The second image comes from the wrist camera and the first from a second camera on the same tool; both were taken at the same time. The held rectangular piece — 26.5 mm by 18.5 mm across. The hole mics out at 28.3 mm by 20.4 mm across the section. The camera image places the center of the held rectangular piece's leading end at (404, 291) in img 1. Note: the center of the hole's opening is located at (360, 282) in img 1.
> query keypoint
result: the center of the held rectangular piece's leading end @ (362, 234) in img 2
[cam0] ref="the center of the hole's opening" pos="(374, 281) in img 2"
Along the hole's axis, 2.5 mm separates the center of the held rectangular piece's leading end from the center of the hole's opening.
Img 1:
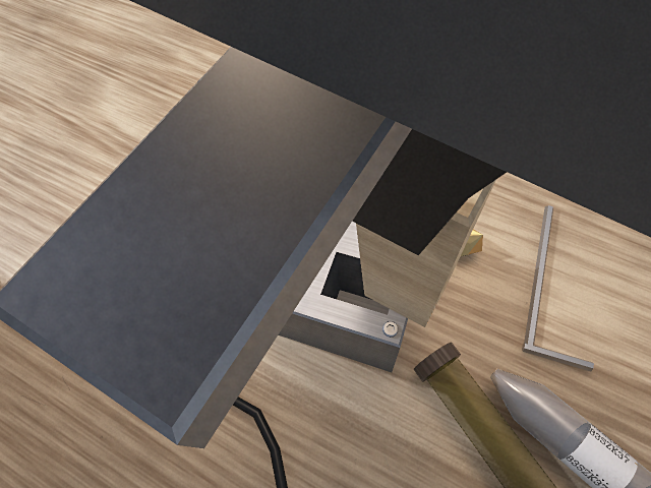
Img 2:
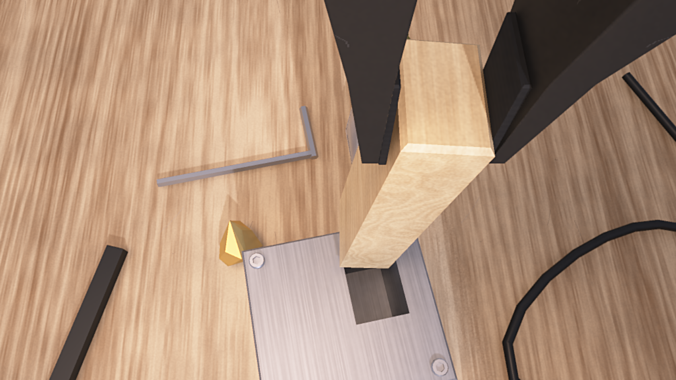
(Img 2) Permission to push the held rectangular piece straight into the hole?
Not yet. Tilt the held rectangular piece's top 6° left, pivoting on its leading end. Turn it 12° counterclockwise, as seen from its top. Shift the held rectangular piece 4.1 mm right and 17.8 mm down in the image. Then push it straight in.

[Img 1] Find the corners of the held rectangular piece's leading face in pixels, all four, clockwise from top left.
(387, 261), (441, 288), (423, 323), (368, 295)

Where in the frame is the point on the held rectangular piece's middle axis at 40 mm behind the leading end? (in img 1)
(411, 258)

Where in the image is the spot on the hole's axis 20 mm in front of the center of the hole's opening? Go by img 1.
(361, 262)

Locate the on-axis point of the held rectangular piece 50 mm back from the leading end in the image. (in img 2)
(390, 186)

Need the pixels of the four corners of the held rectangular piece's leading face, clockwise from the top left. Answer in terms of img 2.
(342, 205), (382, 206), (384, 265), (342, 264)

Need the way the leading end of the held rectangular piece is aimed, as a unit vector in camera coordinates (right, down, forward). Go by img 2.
[-0.11, 0.37, 0.92]

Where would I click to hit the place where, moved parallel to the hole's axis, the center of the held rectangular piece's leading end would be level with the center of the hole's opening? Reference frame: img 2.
(362, 236)

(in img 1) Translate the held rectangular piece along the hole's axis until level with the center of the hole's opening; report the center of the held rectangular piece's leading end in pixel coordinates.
(404, 294)

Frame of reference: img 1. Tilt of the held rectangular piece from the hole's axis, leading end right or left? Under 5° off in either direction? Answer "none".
none

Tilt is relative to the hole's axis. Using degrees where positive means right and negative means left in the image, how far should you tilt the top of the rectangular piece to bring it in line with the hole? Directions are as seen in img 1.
2°
